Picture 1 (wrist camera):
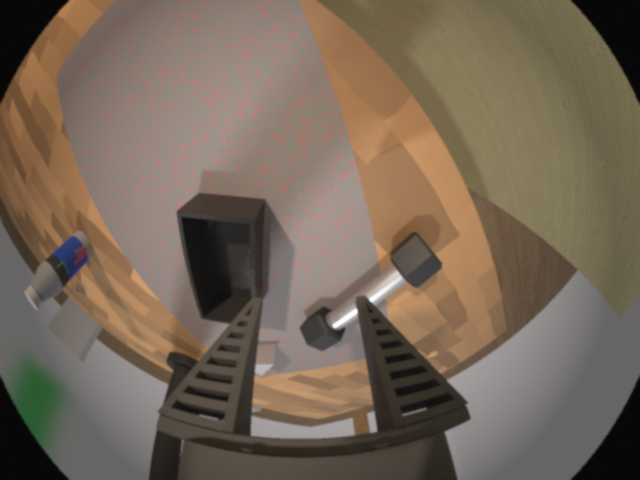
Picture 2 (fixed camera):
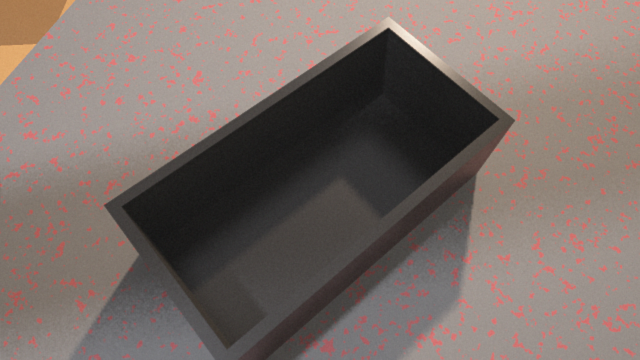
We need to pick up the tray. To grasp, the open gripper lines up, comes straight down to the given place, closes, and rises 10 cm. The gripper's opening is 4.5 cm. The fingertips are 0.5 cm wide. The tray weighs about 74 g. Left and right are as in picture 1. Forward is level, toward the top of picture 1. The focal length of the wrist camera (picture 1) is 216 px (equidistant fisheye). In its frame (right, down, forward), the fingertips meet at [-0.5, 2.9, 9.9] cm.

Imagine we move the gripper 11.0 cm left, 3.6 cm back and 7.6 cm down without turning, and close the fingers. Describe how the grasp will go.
It's held firmly, and lifts cleanly.

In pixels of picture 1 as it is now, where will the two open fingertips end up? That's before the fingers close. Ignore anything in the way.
[174, 264] and [213, 265]

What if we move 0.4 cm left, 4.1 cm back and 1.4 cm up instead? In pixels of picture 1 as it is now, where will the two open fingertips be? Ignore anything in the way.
[266, 364] and [344, 363]

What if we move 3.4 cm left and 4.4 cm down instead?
[224, 251] and [290, 251]
